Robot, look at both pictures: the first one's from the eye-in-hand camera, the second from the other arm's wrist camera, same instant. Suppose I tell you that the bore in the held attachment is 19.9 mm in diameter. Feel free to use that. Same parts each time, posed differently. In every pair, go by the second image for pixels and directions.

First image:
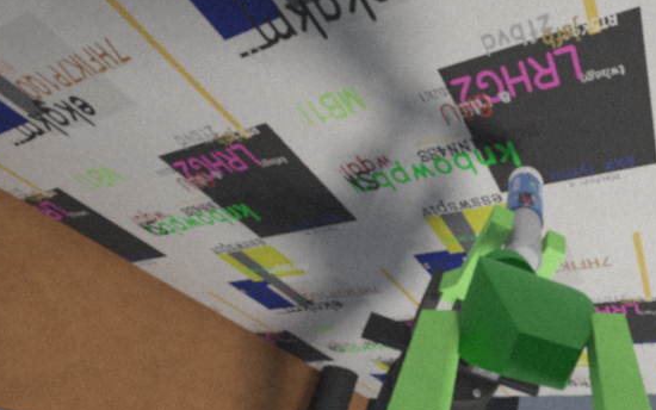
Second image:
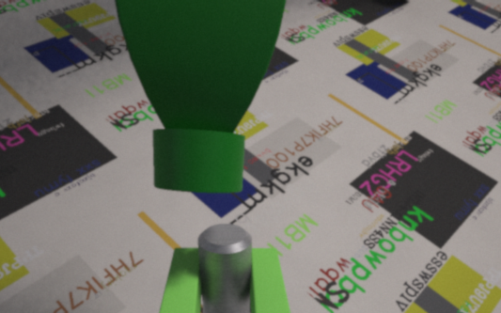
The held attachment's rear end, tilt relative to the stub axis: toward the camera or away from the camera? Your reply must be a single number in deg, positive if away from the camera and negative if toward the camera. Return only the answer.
+18
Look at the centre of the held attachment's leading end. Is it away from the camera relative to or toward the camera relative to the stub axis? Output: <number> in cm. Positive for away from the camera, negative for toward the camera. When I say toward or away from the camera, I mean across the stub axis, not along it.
-0.2
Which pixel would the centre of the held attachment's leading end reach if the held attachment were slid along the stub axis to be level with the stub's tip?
[202, 238]

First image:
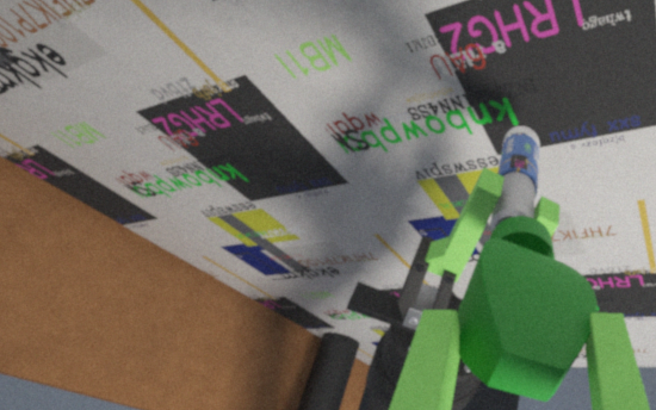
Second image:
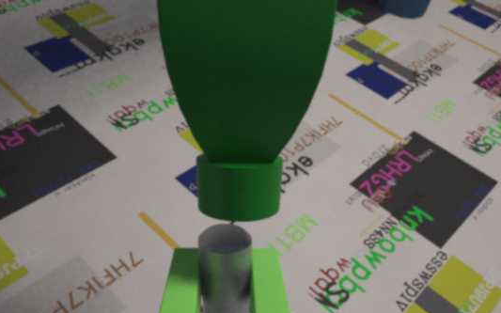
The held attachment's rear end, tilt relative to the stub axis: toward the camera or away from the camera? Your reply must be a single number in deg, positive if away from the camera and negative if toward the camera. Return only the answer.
+7
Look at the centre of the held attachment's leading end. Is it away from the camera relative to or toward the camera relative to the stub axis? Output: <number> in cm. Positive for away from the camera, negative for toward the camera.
+0.1
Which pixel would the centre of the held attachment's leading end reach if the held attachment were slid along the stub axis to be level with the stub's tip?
[238, 232]

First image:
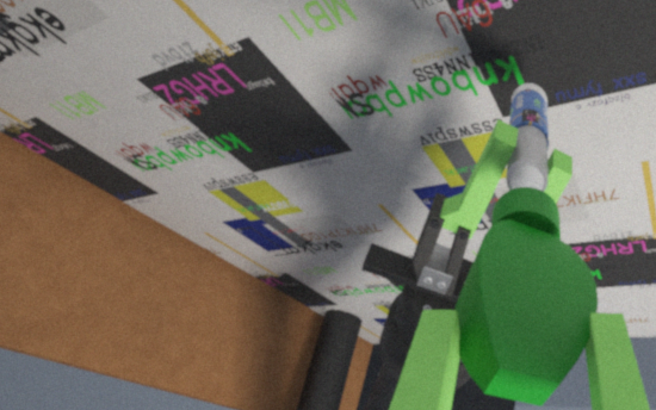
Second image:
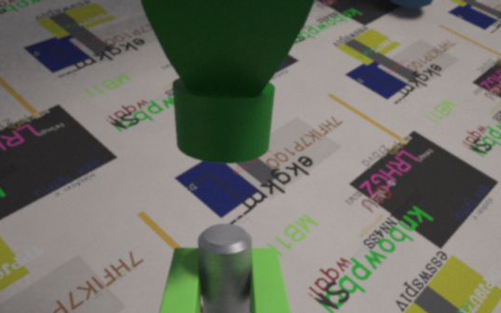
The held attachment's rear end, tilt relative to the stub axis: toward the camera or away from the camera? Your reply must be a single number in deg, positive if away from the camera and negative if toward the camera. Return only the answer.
-4
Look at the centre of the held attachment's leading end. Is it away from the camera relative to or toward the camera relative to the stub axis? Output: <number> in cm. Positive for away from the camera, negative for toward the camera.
0.0
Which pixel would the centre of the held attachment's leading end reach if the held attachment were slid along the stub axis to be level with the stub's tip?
[224, 233]
